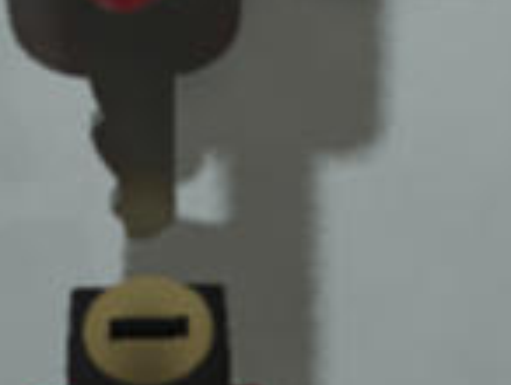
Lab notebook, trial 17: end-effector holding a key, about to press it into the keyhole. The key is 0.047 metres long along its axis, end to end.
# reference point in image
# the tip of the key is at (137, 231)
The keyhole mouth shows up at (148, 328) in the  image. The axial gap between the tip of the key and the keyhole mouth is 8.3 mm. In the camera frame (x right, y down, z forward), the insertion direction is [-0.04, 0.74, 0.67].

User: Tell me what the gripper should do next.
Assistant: Tilt the key's tail end 2° to the far side, pivoting on its tip. Shift the key 1 mm right and 8 mm to the near side. Then push it straight in.
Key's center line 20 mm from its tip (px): (131, 108)
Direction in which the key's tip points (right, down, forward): [-0.02, 0.71, 0.70]
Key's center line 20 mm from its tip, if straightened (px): (134, 103)
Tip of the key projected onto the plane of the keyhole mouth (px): (138, 275)
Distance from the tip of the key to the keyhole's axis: 8 mm
